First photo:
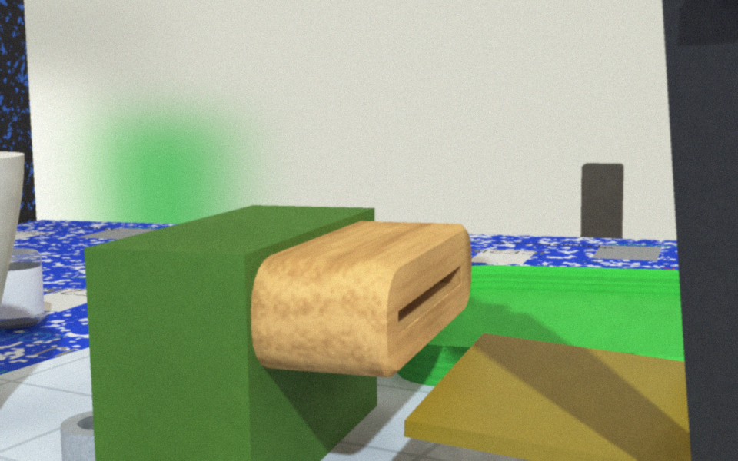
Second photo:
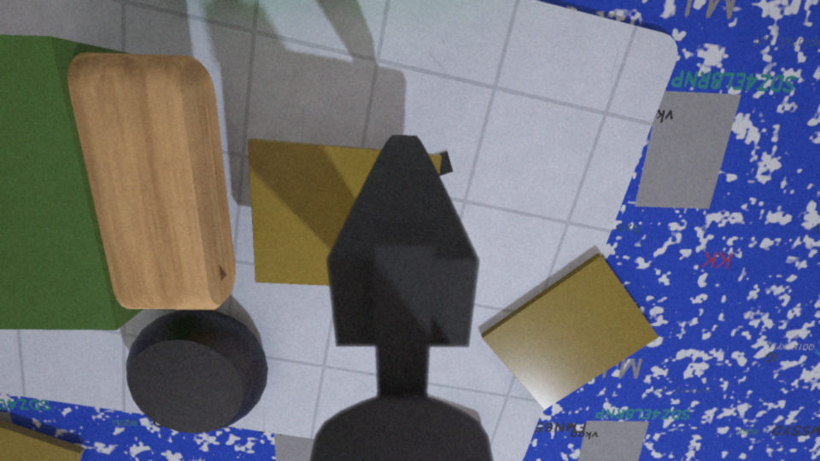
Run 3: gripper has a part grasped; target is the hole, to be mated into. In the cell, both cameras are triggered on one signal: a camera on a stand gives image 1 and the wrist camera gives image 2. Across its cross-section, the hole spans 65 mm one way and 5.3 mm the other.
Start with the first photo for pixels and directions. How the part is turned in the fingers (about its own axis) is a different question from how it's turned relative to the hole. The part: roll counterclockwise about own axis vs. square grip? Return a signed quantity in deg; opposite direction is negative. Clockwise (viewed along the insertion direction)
-7

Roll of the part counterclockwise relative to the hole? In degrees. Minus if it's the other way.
5

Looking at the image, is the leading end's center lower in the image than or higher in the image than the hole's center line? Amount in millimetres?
21.1 mm lower

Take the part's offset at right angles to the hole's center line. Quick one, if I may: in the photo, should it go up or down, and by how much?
Up, 21.1 mm

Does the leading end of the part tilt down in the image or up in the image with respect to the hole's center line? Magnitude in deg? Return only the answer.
4° up

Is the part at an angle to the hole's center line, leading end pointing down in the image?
no

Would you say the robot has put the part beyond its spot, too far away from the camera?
No

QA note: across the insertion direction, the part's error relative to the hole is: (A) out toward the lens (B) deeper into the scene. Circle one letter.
A

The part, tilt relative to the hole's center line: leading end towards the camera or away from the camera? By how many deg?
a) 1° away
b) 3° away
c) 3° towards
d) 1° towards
b
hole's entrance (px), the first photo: [433, 295]
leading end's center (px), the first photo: [447, 378]
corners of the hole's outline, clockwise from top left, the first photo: [398, 312], [461, 265], [461, 283], [398, 334]
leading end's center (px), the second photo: [253, 214]
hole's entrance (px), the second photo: [214, 196]
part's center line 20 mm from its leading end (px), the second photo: [301, 217]
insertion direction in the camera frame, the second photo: [-1.00, -0.02, -0.03]
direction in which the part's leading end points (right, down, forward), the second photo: [-0.99, -0.06, -0.11]
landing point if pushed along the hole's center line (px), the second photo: [237, 214]
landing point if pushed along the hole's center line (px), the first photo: [422, 376]
